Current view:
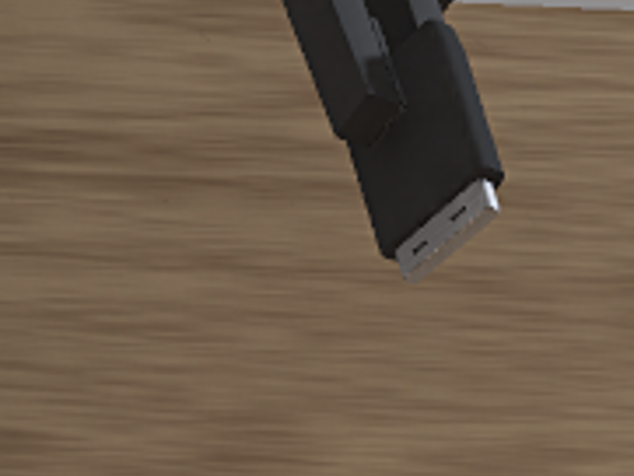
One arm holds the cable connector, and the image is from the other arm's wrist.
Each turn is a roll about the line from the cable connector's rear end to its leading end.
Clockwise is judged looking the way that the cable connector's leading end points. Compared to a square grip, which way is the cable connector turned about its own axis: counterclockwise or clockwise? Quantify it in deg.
counterclockwise, 5°
